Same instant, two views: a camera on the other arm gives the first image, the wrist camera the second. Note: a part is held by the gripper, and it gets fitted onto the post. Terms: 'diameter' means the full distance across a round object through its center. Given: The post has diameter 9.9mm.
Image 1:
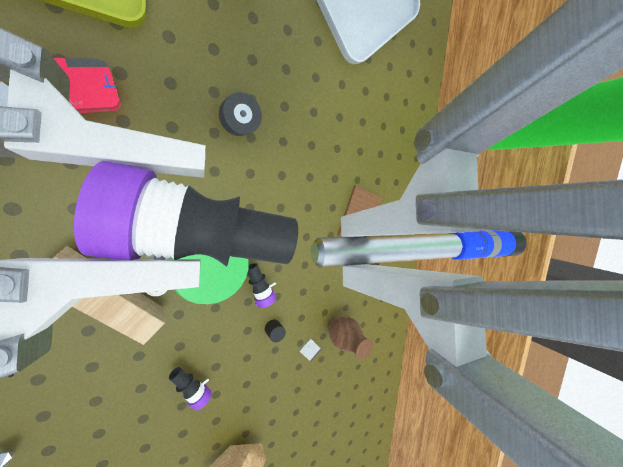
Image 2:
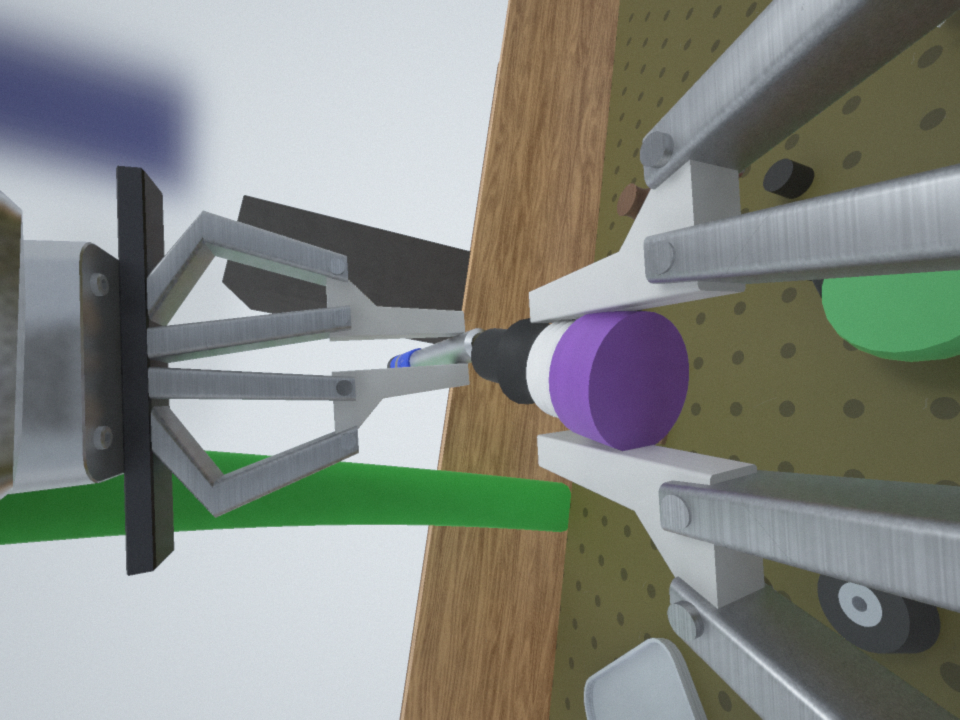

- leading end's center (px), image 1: (290, 241)
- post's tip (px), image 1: (314, 252)
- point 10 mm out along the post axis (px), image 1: (285, 254)
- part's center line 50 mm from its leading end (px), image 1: (109, 210)
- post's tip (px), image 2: (481, 343)
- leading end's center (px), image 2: (493, 354)
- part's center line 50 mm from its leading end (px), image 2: (633, 380)
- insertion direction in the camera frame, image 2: [-0.42, 0.10, 0.90]
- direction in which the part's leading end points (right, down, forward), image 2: [-0.47, -0.10, 0.88]
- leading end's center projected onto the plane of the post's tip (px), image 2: (481, 357)
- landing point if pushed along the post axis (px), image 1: (314, 240)

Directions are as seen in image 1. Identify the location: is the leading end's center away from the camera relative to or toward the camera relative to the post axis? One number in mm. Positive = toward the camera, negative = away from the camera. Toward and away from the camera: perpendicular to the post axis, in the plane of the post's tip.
+0.5

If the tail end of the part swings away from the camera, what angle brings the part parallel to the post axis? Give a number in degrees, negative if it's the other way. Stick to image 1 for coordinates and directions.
-2

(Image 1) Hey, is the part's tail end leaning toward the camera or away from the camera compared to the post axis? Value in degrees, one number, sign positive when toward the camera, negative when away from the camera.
-2

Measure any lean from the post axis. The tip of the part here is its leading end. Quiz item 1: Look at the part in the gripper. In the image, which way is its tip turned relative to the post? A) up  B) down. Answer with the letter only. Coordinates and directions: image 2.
A

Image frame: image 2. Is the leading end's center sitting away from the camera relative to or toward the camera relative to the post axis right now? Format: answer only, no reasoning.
toward

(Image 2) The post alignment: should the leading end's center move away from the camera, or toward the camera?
away

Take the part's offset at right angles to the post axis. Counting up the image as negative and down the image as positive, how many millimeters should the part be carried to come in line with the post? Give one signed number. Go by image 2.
-3.9 mm
